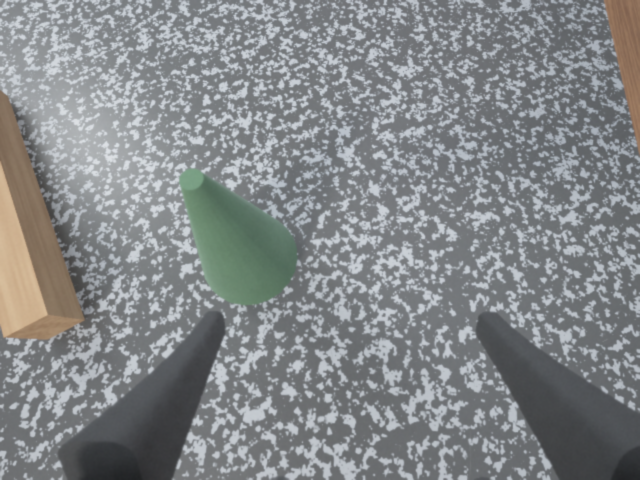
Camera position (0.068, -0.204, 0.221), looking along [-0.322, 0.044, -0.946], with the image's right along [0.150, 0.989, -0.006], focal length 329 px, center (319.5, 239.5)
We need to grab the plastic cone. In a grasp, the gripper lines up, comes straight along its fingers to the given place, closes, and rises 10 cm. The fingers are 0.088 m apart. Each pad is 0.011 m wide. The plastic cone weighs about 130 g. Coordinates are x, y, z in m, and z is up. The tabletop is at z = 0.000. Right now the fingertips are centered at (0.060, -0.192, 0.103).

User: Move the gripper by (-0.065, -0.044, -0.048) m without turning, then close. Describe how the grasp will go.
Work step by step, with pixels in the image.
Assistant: Open fingertips: (161, 222) and (323, 222)
Their height above the table: 0.055 m
Way in: clear.
The fingers overlap it by 0.031 m from their tips.
Width at the pads: 0.038 m
Once gripped, the pads press on it about 15° from head-on.
Weight: about 130 g
Center of mass: (239, 243)
The pads can hold that.
Answer: It's held firmly, and lifts cleanly.
